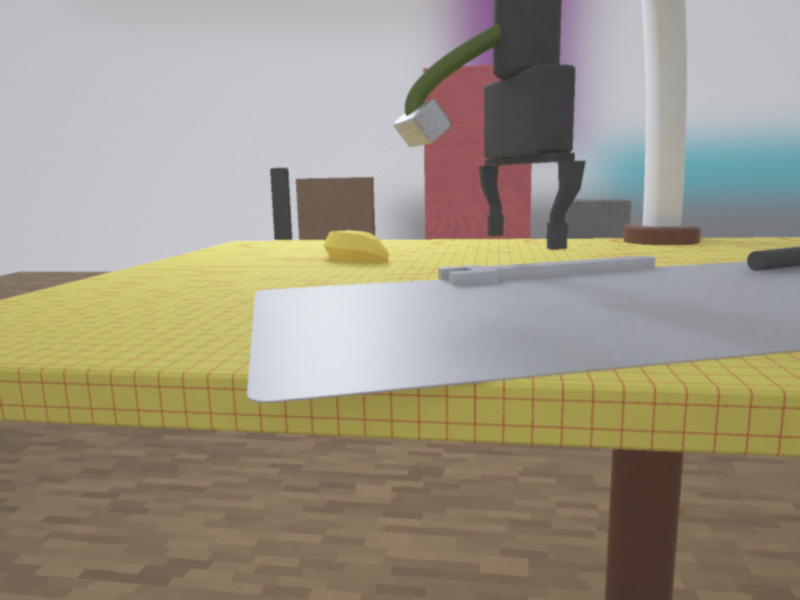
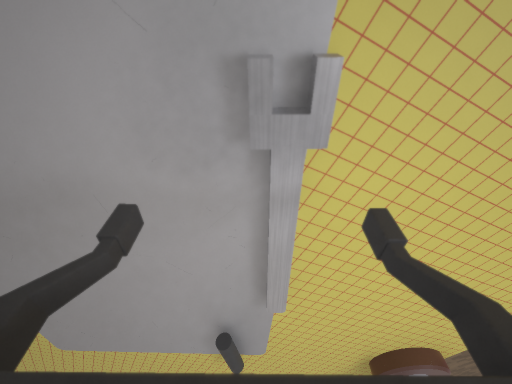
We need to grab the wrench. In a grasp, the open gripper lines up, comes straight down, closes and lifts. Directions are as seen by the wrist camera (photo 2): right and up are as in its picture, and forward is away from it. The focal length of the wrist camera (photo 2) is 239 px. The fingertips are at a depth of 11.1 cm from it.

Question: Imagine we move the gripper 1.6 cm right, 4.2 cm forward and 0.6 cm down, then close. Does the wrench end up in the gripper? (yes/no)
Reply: yes

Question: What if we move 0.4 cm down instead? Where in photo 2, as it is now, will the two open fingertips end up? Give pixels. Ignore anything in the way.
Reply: (141, 223) and (364, 227)

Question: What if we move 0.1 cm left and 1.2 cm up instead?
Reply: (140, 189) and (362, 193)
